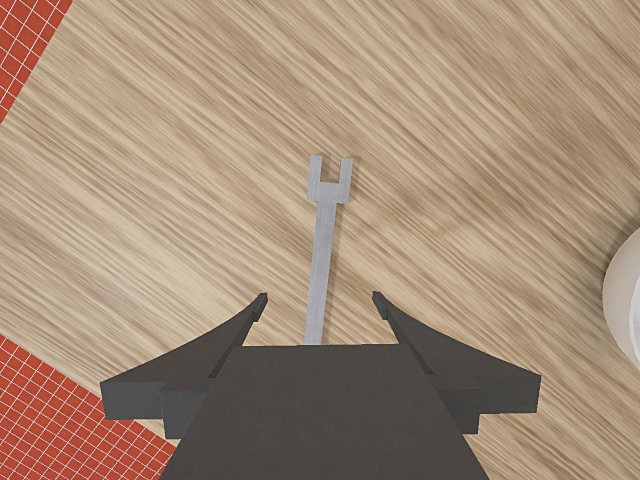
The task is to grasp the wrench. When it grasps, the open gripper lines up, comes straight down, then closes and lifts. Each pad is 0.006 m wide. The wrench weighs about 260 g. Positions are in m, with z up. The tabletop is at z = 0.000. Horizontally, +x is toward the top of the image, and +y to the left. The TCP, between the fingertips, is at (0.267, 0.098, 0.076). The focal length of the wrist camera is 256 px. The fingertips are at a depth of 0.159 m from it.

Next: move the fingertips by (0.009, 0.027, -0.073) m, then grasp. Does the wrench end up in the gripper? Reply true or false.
false

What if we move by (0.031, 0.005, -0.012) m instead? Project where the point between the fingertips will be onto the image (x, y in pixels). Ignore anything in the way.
(311, 243)

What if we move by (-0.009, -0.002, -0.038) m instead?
(322, 288)

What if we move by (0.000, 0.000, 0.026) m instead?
(320, 315)

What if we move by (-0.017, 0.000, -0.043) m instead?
(319, 295)

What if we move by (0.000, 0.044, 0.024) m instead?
(236, 313)

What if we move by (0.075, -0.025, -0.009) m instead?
(361, 174)
